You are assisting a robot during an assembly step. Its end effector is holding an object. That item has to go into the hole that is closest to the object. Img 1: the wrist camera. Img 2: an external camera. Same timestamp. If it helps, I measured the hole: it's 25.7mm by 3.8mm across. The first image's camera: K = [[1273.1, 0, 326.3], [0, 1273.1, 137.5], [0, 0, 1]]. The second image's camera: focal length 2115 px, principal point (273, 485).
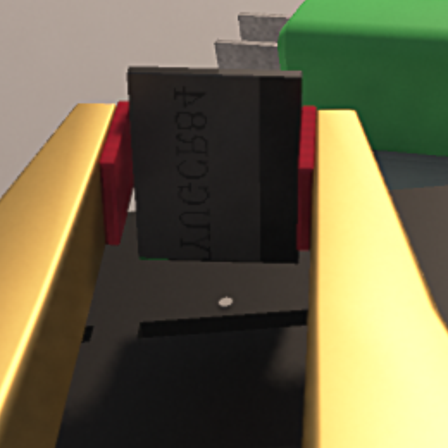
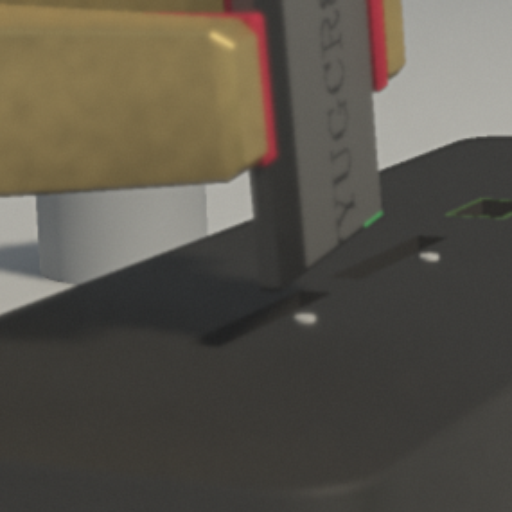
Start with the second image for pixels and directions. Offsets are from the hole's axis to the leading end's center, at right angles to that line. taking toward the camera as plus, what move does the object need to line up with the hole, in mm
-2.9 mm

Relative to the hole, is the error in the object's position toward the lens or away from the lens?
Toward the lens

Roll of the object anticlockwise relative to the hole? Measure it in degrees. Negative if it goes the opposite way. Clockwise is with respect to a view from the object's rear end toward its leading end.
0

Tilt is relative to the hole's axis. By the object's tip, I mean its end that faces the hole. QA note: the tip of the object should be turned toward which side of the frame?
Left

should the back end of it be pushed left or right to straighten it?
right

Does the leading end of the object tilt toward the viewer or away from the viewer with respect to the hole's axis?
Away

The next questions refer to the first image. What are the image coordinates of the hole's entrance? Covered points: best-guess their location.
(223, 323)

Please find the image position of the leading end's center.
(219, 258)

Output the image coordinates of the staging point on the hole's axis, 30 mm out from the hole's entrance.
(190, 152)

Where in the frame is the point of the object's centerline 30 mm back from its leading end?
(215, 84)

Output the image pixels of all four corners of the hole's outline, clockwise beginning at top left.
(140, 322), (309, 309), (309, 325), (136, 338)

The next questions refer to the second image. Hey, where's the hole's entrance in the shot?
(262, 317)

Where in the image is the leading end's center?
(323, 252)

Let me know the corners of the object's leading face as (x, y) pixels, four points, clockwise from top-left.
(260, 291), (362, 215), (381, 215), (281, 293)

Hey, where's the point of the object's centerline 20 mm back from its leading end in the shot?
(306, 48)

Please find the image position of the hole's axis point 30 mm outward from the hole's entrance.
(252, 9)

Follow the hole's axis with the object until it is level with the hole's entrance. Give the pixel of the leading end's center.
(325, 321)

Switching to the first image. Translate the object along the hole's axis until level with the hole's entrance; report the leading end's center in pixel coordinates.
(226, 295)
